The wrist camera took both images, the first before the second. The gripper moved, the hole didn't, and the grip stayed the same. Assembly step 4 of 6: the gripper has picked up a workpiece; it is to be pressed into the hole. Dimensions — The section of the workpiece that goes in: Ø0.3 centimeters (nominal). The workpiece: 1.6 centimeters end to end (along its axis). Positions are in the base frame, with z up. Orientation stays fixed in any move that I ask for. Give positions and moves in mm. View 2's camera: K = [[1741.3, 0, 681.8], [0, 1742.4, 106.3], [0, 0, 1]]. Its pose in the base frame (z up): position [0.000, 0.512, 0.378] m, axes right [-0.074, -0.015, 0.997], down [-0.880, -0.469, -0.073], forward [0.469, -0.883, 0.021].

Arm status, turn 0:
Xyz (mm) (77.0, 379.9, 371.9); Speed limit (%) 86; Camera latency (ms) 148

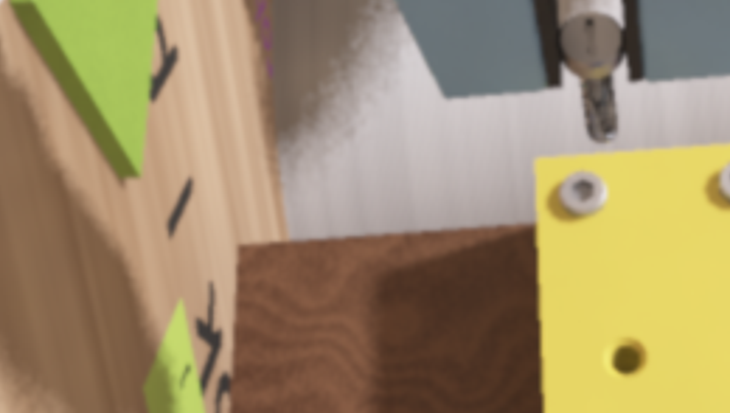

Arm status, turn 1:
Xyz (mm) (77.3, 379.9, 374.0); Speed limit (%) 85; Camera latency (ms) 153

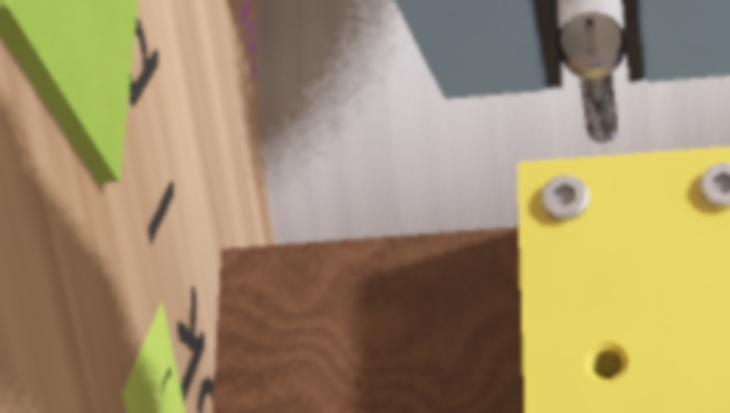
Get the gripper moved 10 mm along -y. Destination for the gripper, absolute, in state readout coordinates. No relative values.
(77.3, 369.9, 374.0)
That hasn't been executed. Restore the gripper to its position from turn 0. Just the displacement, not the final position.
(-0.3, 0.0, -2.1)
